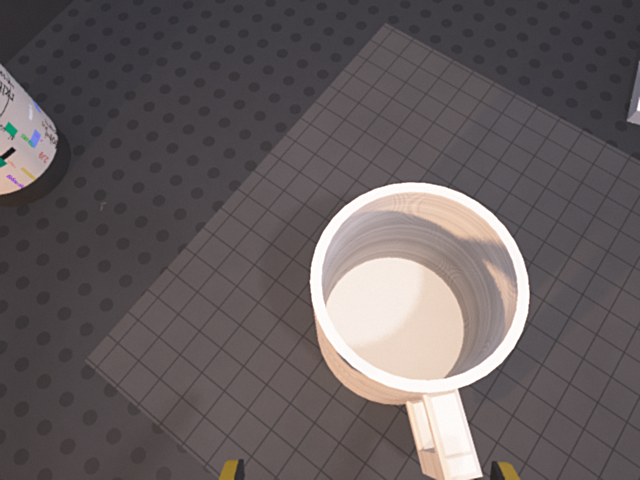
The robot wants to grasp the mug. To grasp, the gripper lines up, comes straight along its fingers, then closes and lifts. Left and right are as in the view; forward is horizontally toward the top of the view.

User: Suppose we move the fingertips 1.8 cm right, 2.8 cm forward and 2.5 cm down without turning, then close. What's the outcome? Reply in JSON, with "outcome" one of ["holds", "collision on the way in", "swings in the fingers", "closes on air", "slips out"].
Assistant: {"outcome": "holds"}

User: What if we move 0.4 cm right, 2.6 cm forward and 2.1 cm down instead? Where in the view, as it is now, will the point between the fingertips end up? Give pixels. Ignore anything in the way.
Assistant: (372, 378)

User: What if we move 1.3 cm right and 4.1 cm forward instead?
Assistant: (403, 322)
